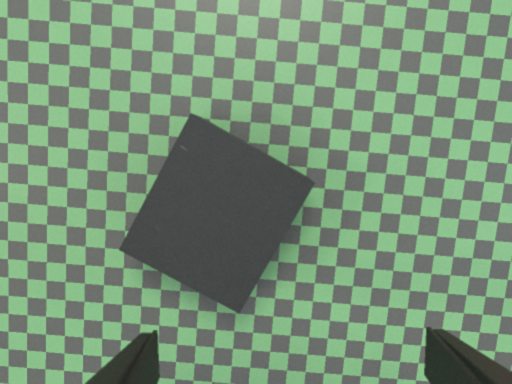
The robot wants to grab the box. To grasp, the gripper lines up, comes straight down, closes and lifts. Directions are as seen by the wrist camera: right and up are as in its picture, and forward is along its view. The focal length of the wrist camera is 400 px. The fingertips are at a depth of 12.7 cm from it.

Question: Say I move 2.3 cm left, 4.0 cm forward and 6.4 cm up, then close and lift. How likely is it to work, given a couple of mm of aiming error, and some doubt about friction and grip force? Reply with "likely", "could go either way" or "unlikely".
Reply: could go either way

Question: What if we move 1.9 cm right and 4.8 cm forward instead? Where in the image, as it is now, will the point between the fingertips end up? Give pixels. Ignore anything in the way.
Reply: (325, 308)

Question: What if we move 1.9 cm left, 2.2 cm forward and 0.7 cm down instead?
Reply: (236, 348)

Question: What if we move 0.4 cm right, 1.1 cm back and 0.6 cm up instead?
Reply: (307, 346)

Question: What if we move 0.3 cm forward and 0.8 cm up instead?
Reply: (290, 324)

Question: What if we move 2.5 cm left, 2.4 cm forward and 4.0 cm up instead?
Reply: (219, 221)

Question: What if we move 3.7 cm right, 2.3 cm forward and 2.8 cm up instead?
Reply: (385, 251)
